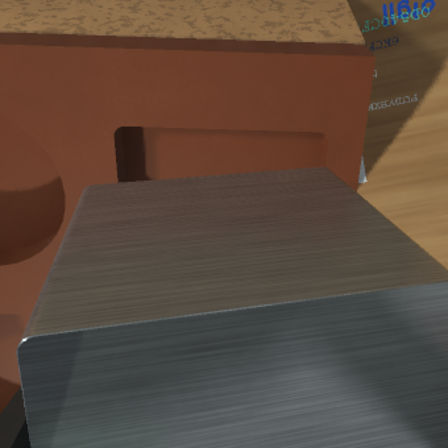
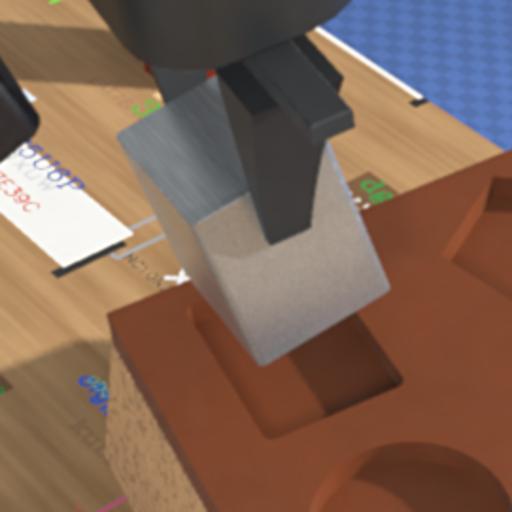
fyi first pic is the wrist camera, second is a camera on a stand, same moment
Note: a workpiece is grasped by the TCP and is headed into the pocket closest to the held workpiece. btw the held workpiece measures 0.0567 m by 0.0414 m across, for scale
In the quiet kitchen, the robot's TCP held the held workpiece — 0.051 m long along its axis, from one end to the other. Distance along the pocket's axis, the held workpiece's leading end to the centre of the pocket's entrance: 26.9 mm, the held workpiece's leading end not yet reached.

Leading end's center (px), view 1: (215,258)
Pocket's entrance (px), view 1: (220,198)
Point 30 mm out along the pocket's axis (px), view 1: (213,266)
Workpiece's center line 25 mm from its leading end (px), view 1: (232,323)
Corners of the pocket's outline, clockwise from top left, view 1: (113,125), (329,132), (315,261), (124,256)
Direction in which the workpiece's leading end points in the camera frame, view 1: [-0.19, -0.23, 0.95]
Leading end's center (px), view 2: (282,278)
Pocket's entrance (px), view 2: (291,344)
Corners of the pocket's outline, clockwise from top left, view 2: (183,307), (314,254), (407,383), (267,442)
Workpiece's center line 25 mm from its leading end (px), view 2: (251,211)
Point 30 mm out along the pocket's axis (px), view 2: (281,271)
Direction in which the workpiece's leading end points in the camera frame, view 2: [0.39, 0.74, 0.54]
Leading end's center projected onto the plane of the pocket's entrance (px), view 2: (292,343)
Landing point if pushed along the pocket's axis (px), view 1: (222,198)

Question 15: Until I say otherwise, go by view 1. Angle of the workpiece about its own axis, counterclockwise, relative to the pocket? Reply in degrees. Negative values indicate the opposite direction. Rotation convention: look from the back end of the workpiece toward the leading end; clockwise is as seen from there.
2

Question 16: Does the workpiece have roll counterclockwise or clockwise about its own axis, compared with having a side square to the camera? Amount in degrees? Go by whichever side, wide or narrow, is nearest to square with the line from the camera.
Clockwise, 11 deg

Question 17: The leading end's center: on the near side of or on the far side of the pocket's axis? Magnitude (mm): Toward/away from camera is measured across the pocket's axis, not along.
0 mm

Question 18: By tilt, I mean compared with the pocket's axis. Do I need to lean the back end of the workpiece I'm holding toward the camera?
No.

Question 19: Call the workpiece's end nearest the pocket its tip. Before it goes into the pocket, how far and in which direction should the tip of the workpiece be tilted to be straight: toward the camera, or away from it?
11° toward the camera

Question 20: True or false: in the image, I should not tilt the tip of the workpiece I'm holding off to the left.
True

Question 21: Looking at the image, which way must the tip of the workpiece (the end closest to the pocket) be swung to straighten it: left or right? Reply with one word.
right
